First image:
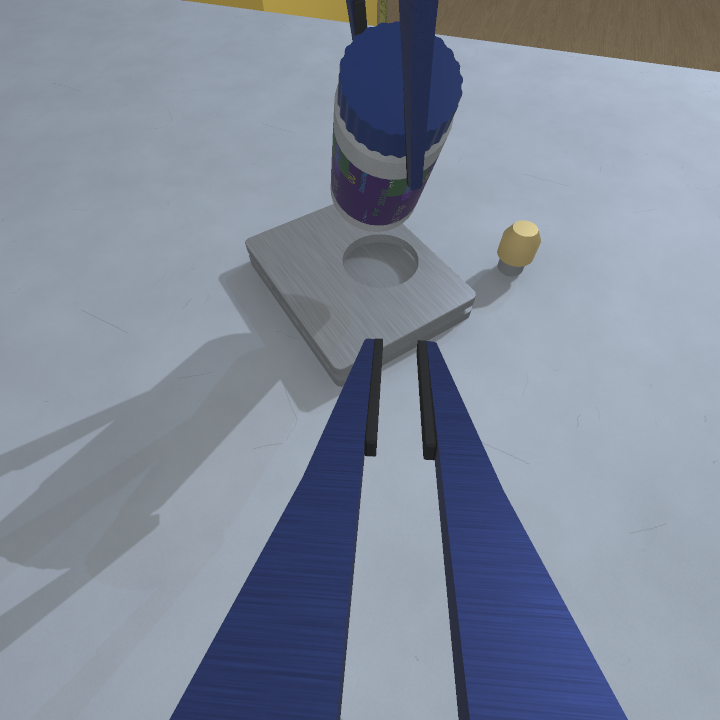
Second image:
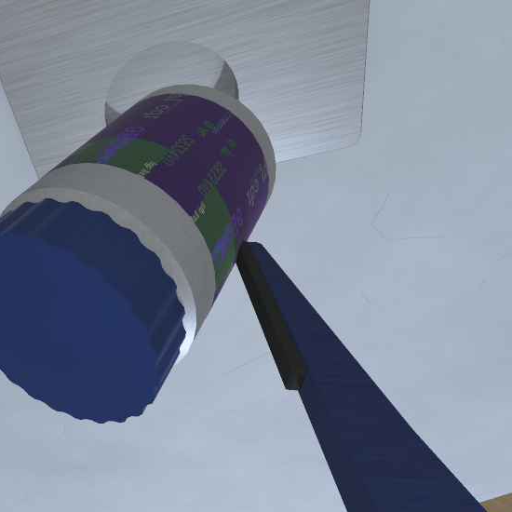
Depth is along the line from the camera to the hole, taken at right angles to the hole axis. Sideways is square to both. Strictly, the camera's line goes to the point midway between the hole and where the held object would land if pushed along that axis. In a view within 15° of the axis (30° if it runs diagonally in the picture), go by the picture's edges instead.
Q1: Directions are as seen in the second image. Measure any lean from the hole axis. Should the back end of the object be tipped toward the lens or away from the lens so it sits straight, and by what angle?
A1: Away from the lens, 11°
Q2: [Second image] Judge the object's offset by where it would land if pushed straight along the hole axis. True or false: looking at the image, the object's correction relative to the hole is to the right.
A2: False
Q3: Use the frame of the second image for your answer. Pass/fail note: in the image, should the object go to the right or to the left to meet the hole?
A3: To the left
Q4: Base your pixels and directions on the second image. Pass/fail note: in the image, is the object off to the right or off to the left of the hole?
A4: Off to the right
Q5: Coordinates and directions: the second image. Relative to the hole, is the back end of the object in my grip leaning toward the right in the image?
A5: No
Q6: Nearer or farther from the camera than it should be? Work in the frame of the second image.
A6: nearer
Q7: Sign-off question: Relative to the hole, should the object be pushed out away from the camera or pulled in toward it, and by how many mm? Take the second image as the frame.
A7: Out away from the camera, 4.3 mm
